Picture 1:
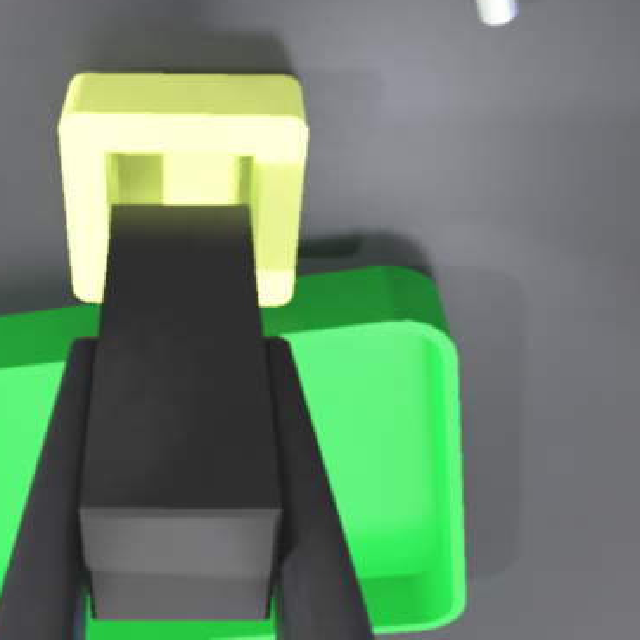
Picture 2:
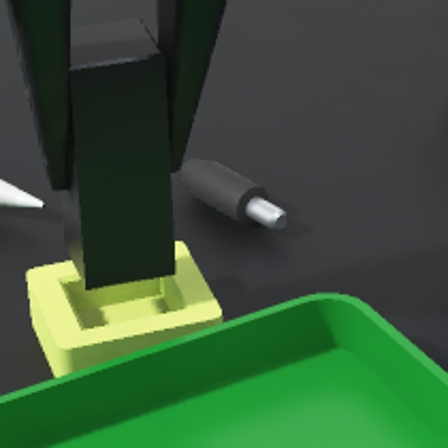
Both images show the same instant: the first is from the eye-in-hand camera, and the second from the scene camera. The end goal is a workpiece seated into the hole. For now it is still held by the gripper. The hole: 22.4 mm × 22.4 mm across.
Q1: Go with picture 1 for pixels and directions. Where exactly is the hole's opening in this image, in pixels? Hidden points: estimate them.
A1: (182, 216)

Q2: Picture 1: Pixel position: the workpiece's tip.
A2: (180, 255)

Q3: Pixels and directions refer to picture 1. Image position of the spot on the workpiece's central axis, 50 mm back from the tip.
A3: (180, 538)

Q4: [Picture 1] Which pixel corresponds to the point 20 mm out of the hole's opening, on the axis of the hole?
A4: (178, 298)

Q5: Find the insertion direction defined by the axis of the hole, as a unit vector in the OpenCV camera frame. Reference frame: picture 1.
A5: [0.04, -0.60, 0.80]

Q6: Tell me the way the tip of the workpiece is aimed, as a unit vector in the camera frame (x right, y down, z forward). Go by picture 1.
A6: [0.01, -0.60, 0.80]

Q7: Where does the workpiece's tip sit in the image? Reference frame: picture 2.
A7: (120, 262)

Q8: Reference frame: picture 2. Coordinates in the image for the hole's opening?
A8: (122, 292)

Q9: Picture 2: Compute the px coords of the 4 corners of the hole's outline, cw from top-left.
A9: (62, 279), (158, 259), (183, 306), (85, 327)

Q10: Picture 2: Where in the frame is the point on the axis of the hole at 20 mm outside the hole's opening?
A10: (114, 215)

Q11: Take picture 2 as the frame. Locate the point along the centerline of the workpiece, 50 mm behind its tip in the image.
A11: (107, 59)

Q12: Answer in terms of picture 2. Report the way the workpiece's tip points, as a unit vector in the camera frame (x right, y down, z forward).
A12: [-0.01, 0.88, 0.48]

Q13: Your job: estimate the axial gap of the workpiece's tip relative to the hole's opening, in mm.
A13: 9 mm

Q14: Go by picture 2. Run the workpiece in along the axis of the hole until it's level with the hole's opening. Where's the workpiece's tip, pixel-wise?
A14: (123, 295)

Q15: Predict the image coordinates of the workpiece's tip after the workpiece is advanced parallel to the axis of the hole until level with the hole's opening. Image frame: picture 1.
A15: (182, 222)

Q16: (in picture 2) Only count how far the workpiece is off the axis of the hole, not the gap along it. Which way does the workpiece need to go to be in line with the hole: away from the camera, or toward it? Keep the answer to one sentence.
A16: It needs to go away from the camera.

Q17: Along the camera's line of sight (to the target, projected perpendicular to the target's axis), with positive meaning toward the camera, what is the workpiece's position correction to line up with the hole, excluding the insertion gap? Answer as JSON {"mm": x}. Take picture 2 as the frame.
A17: {"mm": -1}

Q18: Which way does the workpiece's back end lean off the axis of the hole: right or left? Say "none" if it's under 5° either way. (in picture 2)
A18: none
